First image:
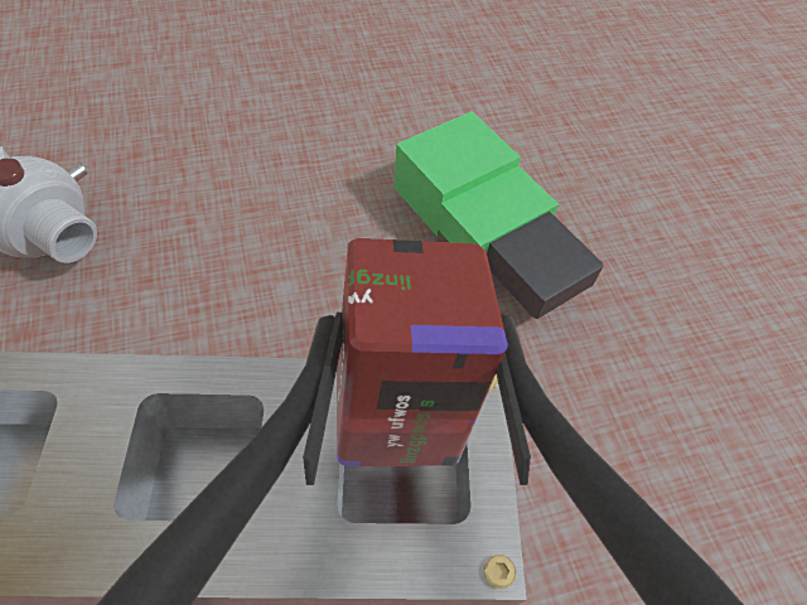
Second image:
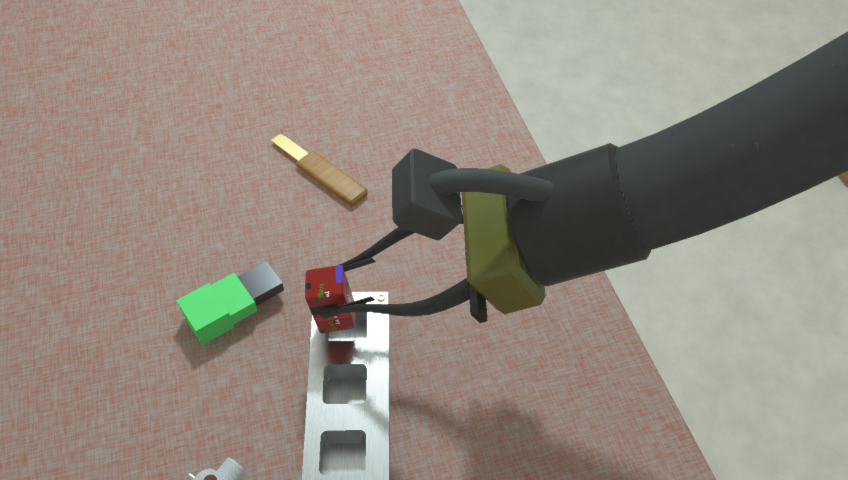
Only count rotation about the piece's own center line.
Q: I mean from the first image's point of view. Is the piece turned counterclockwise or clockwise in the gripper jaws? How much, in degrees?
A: counterclockwise, 5°
